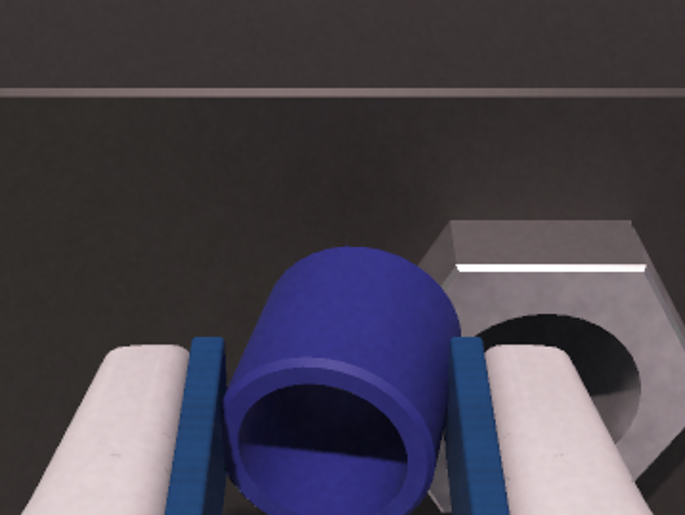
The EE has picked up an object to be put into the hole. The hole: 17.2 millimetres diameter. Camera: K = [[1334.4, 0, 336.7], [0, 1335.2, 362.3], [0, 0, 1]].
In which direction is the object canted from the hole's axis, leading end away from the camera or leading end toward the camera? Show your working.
Leading end at (362, 333)
10 mm back along its center line: (336, 411)
If it were straight, that would be at (364, 413)
The difference has a component of 3.7 px toward the camera
At about 11.41 px/mm, that's 3.7 / 11.41 = 0.3 mm
Its tail end leans asin(0.3 / 10) = 2° that way, so its leading end points away from the camera
Final answer: away

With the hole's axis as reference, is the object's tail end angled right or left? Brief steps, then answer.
Leading end at (362, 333)
10 mm back along its center line: (336, 411)
If it were straight, that would be at (364, 413)
The difference has a component of 27.5 px left
At about 14.22 px/mm, that's 27.5 / 14.22 = 1.9 mm
Its tail end leans asin(1.9 / 10) = 11° that way, so its leading end points right
Final answer: left

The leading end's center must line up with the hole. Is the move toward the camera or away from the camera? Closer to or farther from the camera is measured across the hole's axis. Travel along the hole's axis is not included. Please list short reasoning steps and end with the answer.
Leading end at (362, 333), hole at (537, 399)
Gap along the axis ≈ 5.3 mm
Pushed straight in, it lands at (361, 296)
Its miss has a component of 124.2 px toward the camera
Scale that way ≈ 10.04 px/mm
Offset = 124.2 / 10.04 = 12.4 mm
Final answer: away

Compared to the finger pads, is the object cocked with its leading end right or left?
right

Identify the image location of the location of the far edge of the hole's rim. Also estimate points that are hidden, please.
(543, 477)

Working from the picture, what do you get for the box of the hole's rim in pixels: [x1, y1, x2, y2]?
[435, 314, 640, 477]

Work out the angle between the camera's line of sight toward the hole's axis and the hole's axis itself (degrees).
38°

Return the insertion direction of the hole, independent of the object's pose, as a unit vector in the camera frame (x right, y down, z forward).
[0.00, -0.58, 0.82]
